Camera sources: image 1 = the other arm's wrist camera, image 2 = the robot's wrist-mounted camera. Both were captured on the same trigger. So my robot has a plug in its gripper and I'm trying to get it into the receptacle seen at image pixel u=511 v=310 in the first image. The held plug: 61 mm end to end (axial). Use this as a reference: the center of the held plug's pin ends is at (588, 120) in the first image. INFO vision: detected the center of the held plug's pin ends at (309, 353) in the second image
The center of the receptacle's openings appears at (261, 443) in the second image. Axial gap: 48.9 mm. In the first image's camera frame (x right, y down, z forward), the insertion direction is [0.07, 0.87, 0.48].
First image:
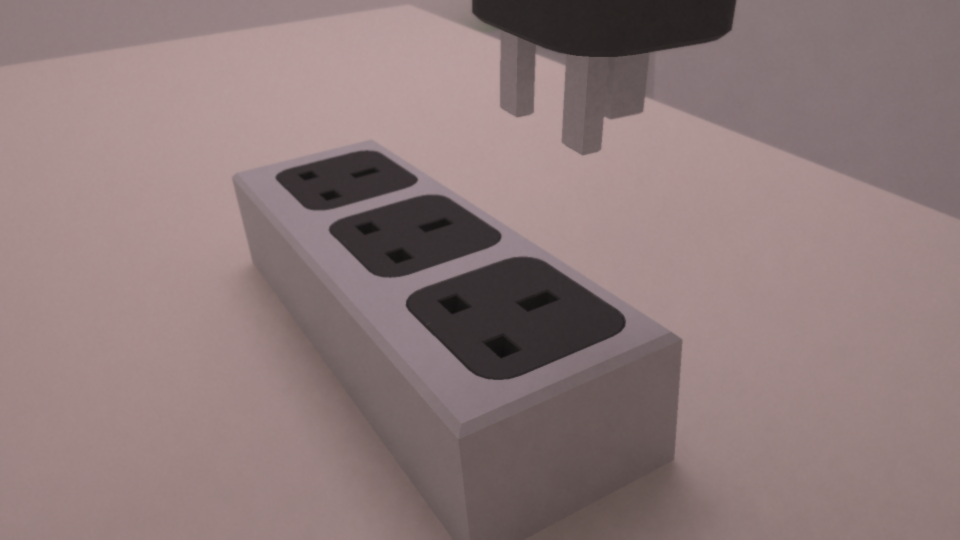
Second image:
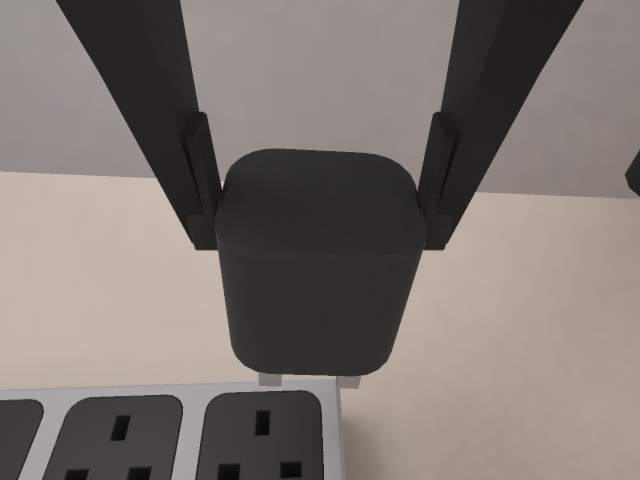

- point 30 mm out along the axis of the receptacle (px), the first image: (504, 193)
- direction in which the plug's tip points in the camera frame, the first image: [0.00, 0.86, 0.51]
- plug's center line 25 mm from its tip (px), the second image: (313, 301)
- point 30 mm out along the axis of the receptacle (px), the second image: (252, 409)
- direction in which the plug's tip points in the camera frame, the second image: [-0.06, 0.72, 0.69]
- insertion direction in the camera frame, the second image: [0.00, 0.69, 0.72]
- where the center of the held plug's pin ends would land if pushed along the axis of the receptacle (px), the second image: (311, 418)
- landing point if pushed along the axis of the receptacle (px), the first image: (589, 333)

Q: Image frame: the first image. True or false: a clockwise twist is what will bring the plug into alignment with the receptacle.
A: False

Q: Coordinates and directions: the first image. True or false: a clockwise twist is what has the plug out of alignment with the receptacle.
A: True

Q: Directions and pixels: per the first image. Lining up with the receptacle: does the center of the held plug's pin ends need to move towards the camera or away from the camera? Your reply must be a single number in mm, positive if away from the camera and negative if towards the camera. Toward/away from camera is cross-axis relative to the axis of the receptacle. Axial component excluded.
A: 11

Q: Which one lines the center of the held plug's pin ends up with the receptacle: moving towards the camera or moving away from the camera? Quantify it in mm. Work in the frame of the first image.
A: 11 mm away

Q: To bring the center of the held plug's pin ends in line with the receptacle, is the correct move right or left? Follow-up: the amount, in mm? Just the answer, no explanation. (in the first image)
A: 18 mm left

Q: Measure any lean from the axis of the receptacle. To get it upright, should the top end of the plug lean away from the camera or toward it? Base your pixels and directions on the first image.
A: away

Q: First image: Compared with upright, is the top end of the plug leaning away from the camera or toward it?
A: toward

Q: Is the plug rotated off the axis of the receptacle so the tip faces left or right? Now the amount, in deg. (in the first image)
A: 4 deg left

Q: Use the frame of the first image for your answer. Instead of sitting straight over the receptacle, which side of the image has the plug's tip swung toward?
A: Left

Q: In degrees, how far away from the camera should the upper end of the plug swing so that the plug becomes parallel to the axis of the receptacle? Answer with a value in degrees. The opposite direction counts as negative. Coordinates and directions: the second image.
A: -2

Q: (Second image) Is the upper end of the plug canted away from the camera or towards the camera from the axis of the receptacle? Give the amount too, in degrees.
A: 2 deg away
